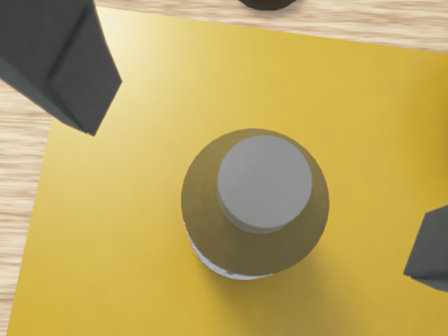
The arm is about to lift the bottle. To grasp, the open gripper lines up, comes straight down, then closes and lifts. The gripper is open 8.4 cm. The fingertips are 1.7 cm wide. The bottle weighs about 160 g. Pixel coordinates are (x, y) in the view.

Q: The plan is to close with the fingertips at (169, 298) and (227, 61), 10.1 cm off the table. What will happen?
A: It slips out as the fingers close.
